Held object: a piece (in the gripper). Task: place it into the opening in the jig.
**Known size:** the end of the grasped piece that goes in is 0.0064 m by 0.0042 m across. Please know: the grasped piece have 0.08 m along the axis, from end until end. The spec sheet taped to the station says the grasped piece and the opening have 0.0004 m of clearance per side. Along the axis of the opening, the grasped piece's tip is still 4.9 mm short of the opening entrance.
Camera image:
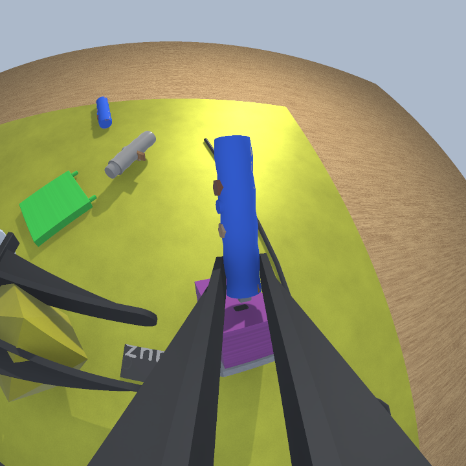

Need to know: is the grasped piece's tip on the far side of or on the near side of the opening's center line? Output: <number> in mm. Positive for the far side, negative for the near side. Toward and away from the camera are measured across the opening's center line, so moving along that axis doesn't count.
-0.7

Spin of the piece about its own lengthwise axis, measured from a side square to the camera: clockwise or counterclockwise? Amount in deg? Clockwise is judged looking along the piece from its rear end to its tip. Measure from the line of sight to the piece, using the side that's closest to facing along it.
Hard to tell from this view: somewhere between 10° clockwise and 28° counterclockwise. A closer look or another angle would help.

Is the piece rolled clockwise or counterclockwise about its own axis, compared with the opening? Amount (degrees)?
Can't tell exactly from this view: somewhere between 25° clockwise and 13° counterclockwise. I'd look again from closer, or from another side.

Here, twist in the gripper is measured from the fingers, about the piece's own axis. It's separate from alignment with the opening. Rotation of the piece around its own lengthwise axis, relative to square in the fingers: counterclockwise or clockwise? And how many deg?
Hard to tell from this view: somewhere between 11° clockwise and 27° counterclockwise. I'd look again from closer, or from another side.

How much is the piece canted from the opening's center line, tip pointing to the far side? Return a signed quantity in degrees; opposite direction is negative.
-2

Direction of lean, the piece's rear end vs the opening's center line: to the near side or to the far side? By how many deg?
2° to the far side

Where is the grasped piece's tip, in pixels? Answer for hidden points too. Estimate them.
[244, 300]

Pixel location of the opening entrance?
[241, 307]

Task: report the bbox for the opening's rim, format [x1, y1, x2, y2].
[233, 303, 249, 311]

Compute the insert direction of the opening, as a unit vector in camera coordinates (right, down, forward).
[0.08, 0.97, 0.23]

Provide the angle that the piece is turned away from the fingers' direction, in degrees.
94

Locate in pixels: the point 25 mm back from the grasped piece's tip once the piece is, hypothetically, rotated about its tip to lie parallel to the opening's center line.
[241, 254]

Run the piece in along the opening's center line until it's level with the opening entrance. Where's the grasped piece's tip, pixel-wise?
[245, 308]
